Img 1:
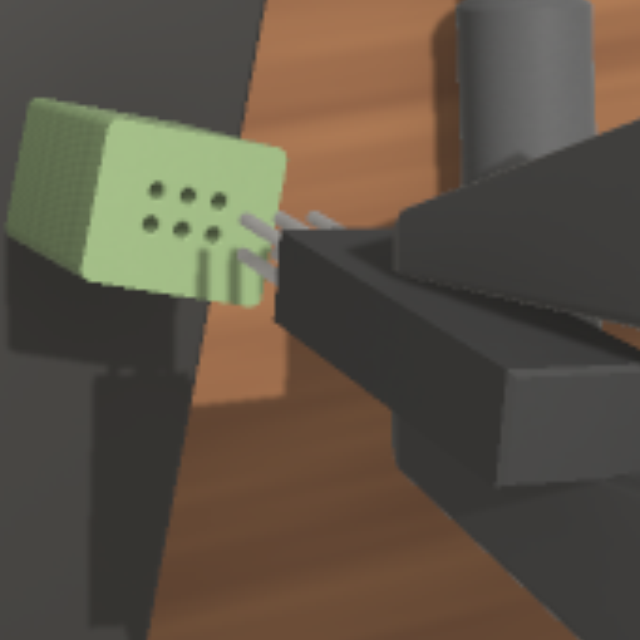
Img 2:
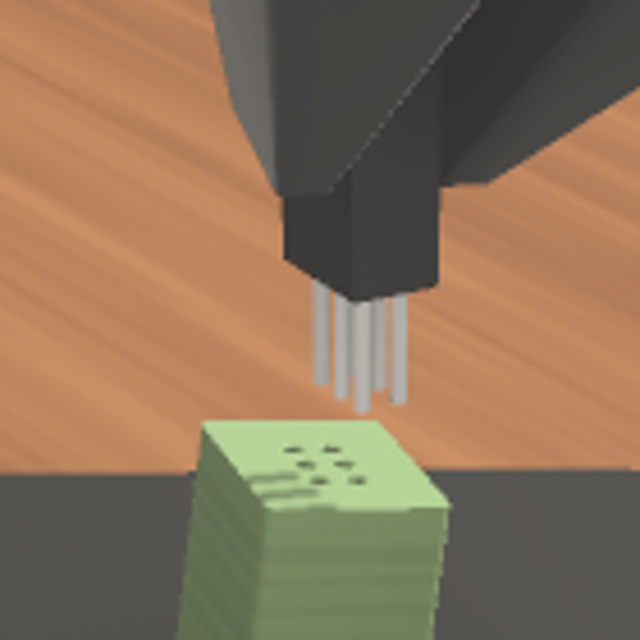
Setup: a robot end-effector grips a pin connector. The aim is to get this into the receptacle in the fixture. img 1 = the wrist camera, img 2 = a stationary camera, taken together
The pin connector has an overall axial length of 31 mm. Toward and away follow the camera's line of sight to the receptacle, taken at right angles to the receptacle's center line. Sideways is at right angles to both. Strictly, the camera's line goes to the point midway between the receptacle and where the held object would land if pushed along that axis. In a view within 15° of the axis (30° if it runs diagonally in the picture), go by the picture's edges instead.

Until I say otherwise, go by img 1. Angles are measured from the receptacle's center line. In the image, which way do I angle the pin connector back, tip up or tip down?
Tip down
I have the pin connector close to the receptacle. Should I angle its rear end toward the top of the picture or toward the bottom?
Top
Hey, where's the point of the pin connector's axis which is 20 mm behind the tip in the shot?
(452, 344)
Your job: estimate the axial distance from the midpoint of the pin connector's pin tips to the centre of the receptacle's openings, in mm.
6.4 mm
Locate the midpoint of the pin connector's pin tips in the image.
(278, 235)
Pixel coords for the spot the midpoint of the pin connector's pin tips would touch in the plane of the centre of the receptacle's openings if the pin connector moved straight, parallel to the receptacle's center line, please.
(233, 219)
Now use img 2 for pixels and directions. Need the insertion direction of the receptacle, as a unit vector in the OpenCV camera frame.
[-0.10, 0.93, 0.35]
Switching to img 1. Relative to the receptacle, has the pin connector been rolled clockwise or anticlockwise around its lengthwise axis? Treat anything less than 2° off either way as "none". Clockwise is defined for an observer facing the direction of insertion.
Anticlockwise
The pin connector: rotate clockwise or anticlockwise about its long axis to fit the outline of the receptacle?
Clockwise
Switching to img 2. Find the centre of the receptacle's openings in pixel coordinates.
(324, 463)
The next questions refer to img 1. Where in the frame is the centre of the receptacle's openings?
(185, 213)
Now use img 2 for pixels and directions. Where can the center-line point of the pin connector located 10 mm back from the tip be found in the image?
(360, 240)
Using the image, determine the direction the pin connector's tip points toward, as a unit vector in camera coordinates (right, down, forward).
[0.02, 0.93, 0.37]
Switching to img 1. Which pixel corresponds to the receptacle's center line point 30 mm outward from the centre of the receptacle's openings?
(444, 312)
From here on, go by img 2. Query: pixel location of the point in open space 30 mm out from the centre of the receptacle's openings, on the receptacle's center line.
(383, 5)
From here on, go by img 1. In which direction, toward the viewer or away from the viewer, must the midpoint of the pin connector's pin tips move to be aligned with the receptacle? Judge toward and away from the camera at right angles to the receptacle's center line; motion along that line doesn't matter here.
Toward
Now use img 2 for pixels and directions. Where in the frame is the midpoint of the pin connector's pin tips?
(359, 392)
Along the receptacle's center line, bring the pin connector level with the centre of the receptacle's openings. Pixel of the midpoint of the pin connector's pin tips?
(346, 487)
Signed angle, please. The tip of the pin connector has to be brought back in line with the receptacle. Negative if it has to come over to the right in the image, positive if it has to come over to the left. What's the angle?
7°
